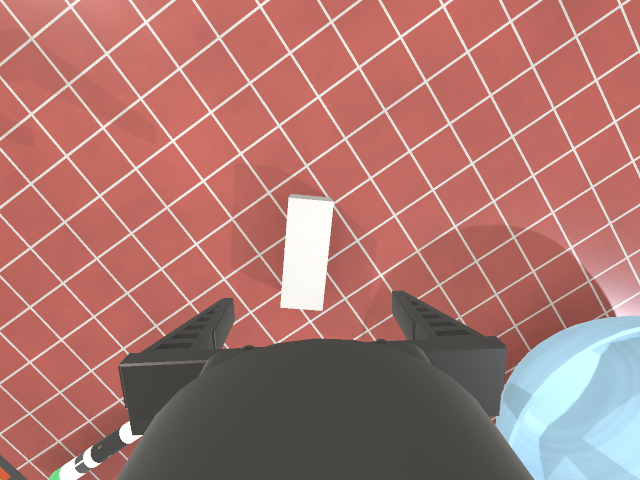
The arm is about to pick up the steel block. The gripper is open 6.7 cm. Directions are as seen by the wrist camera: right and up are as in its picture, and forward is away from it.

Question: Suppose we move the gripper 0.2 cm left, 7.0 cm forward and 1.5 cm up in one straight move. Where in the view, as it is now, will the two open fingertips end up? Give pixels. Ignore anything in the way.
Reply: [258, 261] and [364, 257]

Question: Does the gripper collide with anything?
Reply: No
